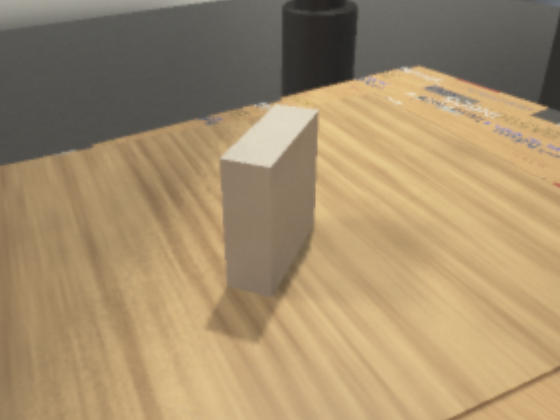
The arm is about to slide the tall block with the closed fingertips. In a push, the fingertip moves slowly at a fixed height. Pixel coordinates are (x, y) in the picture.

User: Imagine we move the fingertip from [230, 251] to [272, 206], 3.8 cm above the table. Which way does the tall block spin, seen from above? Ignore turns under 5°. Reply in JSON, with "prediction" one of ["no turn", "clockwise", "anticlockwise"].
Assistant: {"prediction": "anticlockwise"}
